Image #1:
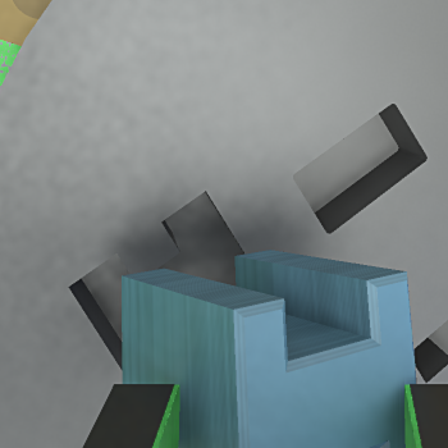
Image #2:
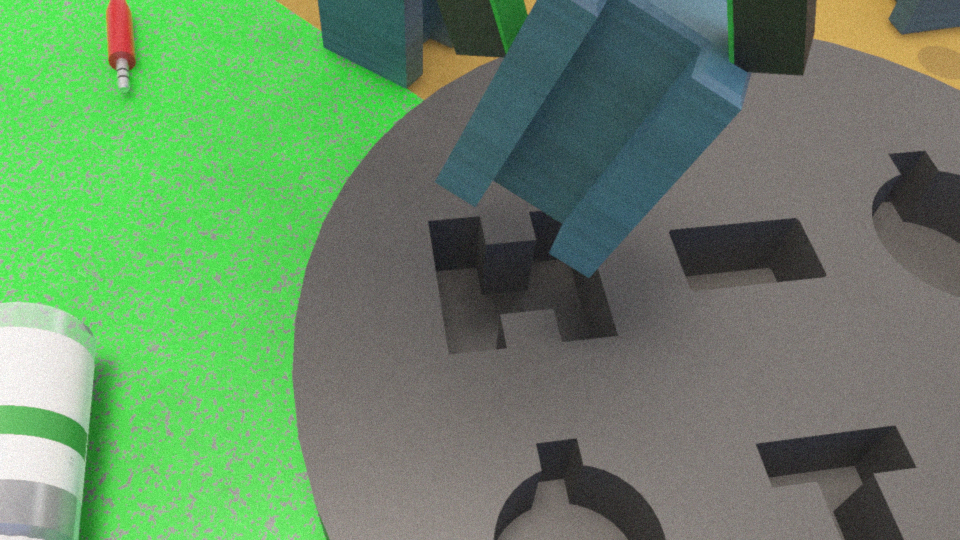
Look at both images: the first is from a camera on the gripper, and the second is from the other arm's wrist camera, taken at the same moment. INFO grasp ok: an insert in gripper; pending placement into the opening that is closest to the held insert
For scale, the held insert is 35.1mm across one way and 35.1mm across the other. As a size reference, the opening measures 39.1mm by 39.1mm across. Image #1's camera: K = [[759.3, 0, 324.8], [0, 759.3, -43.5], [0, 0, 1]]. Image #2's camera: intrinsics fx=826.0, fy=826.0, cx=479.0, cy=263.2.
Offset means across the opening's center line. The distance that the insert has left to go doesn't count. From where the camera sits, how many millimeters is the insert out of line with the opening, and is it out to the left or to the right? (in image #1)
1.1 mm, to the right

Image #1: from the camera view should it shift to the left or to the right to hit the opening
to the left

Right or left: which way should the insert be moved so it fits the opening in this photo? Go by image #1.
left

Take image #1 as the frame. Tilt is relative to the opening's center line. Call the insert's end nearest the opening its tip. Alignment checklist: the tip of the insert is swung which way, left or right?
left

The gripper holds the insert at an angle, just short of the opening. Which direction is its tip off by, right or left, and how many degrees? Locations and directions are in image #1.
Left, 20.1 degrees

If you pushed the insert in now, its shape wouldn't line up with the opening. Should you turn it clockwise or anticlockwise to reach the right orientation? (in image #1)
Turn it anticlockwise.

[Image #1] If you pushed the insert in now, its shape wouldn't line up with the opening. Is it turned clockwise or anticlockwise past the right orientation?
It's turned clockwise past it.
